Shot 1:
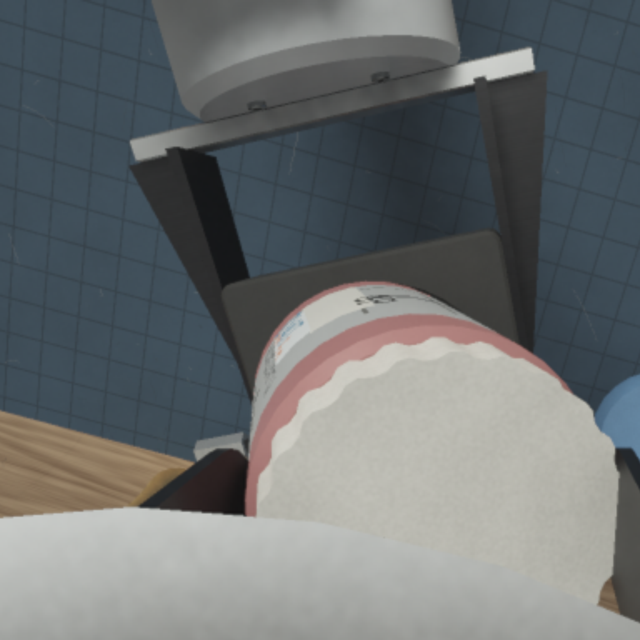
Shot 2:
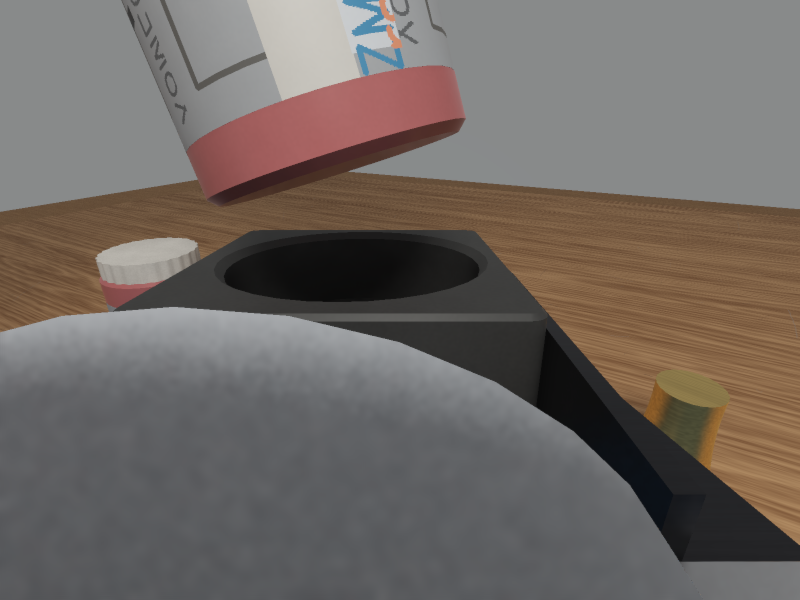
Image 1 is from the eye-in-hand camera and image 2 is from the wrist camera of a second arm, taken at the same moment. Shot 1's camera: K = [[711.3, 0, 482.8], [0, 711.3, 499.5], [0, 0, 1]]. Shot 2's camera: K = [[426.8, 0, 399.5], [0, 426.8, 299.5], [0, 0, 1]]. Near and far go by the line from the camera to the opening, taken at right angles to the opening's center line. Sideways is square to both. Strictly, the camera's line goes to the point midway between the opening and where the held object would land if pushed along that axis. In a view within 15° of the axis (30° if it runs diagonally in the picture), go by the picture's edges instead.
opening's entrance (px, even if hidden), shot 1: (388, 405)
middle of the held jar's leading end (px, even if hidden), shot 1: (374, 400)
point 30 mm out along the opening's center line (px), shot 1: (371, 436)
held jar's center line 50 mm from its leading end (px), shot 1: (407, 459)
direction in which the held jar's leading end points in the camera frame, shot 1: [-0.27, -0.37, 0.89]
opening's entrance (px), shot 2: (354, 256)
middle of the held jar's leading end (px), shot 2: (341, 169)
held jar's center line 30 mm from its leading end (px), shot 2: (295, 31)
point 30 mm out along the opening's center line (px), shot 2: (350, 139)
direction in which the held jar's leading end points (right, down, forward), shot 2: [0.29, 0.91, 0.28]
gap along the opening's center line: 2.31 cm
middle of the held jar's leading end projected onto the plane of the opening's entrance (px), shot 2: (345, 264)
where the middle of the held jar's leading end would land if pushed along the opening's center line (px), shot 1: (387, 380)

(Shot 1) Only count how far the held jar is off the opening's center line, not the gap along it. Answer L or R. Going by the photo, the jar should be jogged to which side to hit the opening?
R

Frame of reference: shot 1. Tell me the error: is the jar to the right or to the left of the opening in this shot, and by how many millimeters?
To the left, 4.0 millimeters

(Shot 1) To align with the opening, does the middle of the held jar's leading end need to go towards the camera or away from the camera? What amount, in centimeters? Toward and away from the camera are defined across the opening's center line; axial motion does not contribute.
away, 0.67 cm

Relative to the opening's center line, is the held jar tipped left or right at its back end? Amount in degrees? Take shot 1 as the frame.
right, 14.1°

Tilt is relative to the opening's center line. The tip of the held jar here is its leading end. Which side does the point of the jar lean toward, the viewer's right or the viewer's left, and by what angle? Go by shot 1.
The viewer's left, 14.1°

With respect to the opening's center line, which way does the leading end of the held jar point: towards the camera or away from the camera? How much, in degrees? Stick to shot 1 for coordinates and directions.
away, 9.8°

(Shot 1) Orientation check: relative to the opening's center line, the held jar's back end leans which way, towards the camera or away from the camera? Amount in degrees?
towards, 9.8°

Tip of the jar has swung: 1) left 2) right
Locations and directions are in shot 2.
2

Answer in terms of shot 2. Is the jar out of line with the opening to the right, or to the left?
left

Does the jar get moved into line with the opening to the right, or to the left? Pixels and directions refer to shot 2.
right
